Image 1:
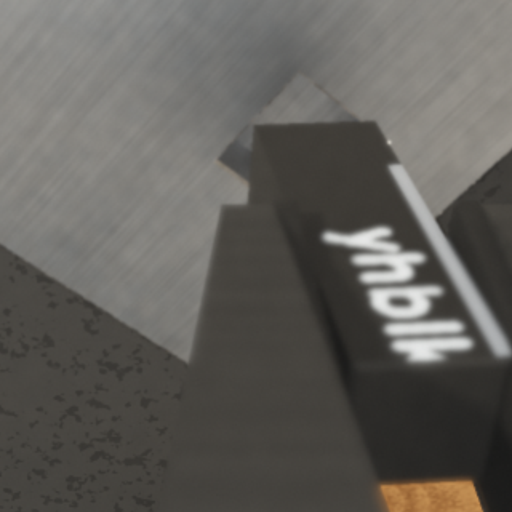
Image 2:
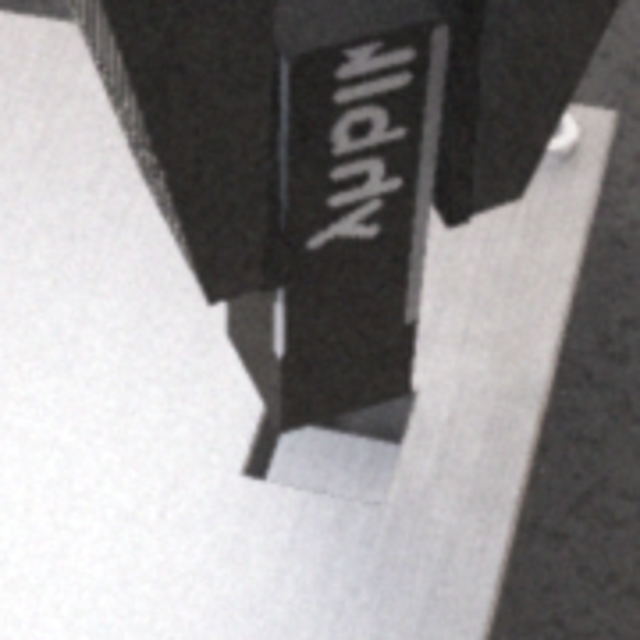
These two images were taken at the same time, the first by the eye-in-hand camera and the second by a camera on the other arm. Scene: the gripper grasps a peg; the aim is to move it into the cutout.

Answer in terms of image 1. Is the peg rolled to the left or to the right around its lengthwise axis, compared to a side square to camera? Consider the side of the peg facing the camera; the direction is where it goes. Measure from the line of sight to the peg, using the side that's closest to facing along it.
right
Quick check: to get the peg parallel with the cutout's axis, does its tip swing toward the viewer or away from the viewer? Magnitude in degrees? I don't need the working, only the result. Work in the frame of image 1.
toward, 1°
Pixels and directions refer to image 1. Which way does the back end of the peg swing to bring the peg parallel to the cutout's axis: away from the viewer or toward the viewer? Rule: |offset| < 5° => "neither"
neither
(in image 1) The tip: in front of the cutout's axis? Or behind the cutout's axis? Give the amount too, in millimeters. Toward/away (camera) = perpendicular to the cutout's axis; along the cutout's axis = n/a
in front, 1 mm
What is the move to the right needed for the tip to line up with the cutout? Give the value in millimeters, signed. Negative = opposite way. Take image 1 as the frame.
0
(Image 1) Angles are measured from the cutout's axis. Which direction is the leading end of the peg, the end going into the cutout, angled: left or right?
left
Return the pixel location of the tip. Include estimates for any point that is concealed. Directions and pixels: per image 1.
(307, 175)
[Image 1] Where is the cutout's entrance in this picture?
(301, 151)
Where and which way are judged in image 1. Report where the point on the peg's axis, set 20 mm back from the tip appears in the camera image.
(362, 296)
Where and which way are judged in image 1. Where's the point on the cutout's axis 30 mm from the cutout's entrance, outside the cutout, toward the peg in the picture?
(355, 341)
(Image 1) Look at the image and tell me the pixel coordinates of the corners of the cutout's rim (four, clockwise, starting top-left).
(299, 74), (386, 142), (303, 223), (217, 161)
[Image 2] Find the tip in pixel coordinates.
(317, 368)
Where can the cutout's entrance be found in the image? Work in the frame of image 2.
(331, 430)
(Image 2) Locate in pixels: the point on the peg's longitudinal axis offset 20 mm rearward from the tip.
(326, 177)
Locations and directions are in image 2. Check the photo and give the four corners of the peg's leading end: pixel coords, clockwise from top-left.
(233, 341), (350, 306), (403, 395), (282, 433)
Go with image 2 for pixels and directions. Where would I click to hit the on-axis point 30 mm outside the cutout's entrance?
(325, 168)
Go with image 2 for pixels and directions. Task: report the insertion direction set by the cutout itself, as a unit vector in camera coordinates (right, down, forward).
[0.05, 0.56, 0.83]
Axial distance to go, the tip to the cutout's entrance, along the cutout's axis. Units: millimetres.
7 mm
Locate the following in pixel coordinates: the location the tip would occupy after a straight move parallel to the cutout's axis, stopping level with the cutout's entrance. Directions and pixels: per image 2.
(319, 420)
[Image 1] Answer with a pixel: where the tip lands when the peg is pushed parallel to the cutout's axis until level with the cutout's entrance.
(297, 139)
